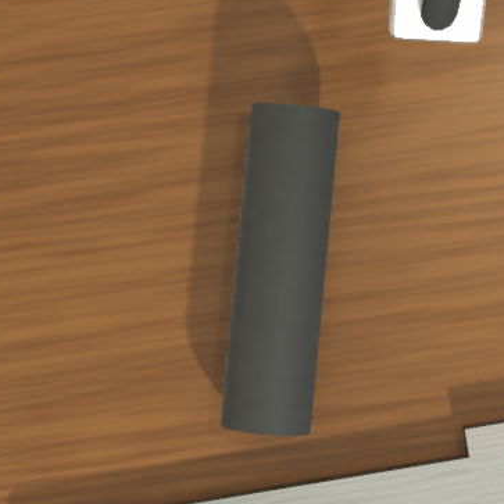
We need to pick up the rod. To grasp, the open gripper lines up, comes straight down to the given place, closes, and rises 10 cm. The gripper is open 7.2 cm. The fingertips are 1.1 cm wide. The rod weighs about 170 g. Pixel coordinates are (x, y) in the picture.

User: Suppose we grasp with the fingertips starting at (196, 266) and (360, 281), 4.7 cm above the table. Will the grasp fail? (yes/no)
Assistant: yes
